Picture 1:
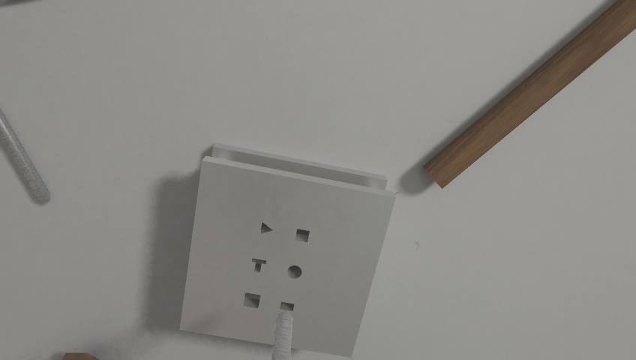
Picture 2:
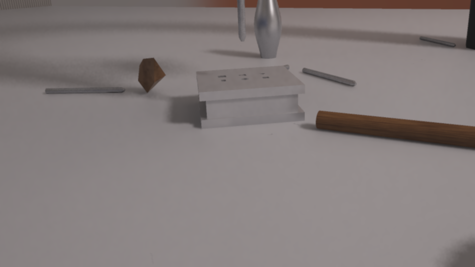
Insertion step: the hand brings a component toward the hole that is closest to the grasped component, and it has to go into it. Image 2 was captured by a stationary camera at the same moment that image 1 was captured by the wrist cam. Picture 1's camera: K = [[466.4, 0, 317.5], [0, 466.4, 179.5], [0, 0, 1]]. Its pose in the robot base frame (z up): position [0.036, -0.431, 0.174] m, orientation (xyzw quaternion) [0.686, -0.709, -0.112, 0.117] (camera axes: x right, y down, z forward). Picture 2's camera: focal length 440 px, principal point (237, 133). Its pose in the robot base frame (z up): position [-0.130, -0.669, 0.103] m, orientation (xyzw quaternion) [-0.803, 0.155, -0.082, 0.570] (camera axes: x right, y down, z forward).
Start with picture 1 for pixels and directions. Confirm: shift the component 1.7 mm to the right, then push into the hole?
Yes. It's already straight, so go ahead.
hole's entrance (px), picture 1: (294, 272)
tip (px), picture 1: (285, 313)
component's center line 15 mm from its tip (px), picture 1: (281, 350)
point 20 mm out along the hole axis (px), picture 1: (291, 308)
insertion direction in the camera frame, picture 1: [-0.01, -0.32, 0.95]
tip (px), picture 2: (242, 41)
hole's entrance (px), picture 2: (244, 79)
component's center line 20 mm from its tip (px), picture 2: (241, 6)
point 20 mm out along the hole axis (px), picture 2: (243, 45)
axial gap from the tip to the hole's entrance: 22.3 mm
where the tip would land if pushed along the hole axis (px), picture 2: (244, 78)
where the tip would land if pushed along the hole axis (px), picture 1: (288, 271)
